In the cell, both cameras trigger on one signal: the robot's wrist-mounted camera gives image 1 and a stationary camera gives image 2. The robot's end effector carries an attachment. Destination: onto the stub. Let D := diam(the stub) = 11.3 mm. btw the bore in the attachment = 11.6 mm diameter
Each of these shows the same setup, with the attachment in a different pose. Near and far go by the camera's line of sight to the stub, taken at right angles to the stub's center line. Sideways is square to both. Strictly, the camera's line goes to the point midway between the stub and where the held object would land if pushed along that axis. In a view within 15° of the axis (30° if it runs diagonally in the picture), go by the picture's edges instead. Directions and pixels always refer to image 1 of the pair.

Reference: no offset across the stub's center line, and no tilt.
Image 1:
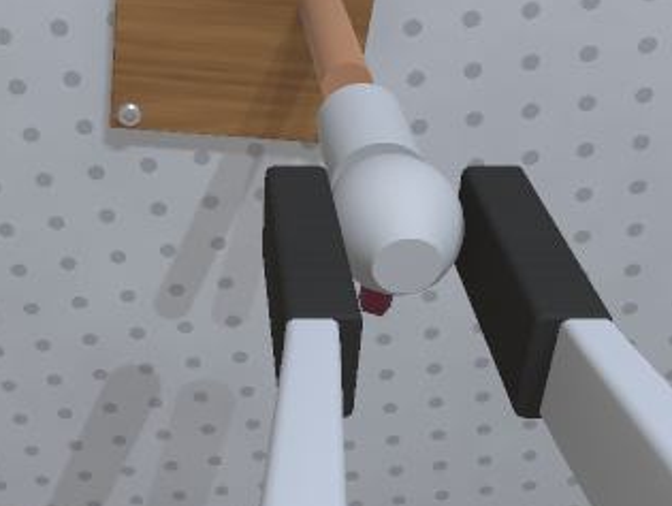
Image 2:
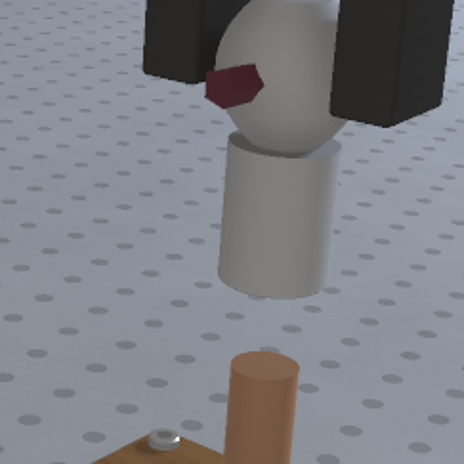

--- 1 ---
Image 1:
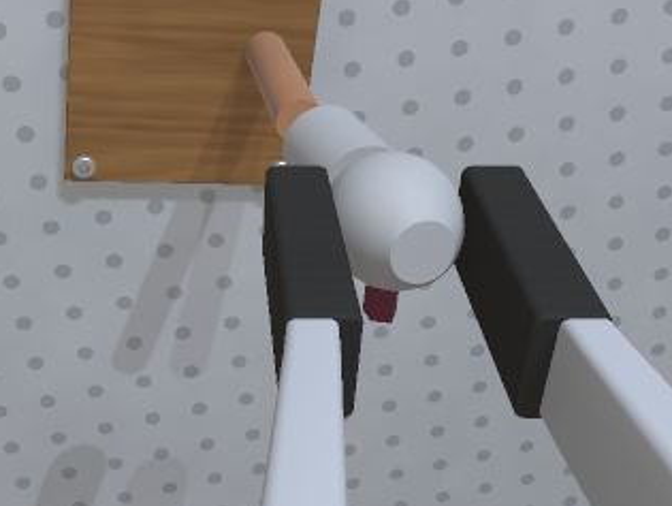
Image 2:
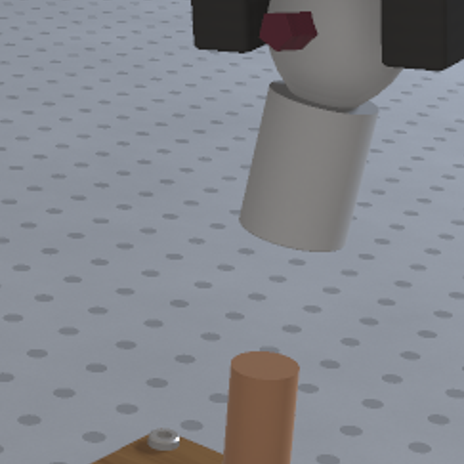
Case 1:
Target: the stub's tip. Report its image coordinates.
(300,121)
